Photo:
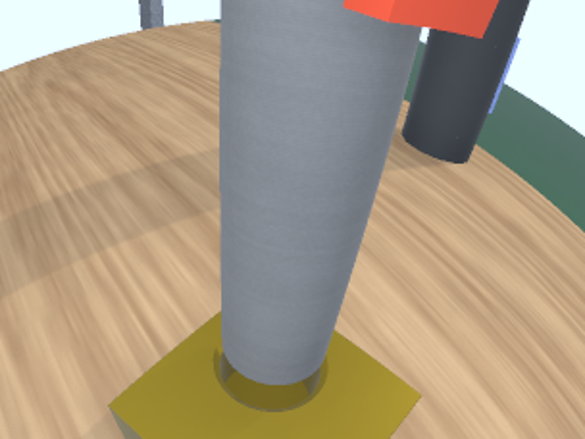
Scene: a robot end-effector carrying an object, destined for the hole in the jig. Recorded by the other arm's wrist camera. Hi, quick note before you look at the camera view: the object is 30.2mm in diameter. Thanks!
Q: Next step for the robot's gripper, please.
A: It's lined up and straight, so guide it straight in.

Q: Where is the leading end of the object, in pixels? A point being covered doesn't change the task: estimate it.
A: [273, 344]

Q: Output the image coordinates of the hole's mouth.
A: [271, 361]

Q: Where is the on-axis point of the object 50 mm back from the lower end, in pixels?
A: [295, 201]

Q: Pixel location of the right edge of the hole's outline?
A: [321, 369]

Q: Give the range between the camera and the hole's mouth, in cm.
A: 13.3 cm

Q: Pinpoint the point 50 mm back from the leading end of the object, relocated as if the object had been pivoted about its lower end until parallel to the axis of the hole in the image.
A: [295, 201]

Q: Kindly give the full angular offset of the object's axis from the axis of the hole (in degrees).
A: 0°
